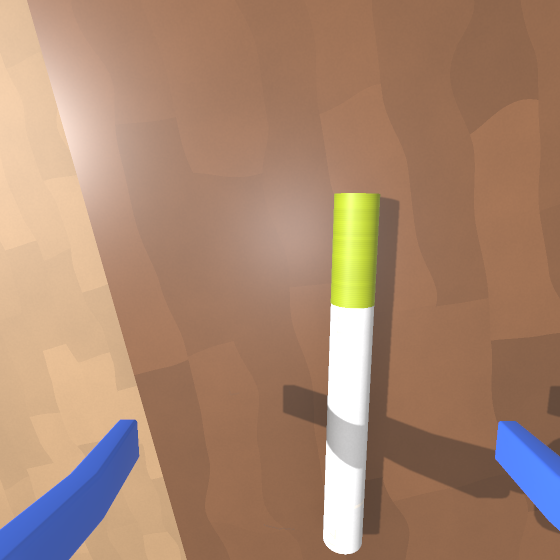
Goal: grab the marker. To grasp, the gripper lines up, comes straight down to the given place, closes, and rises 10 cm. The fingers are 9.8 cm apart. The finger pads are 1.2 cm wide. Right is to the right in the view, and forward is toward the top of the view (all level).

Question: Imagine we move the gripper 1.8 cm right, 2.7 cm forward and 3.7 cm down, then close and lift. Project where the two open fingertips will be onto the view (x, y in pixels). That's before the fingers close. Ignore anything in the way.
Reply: [220, 310] and [501, 311]

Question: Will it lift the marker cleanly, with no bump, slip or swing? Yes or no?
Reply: No
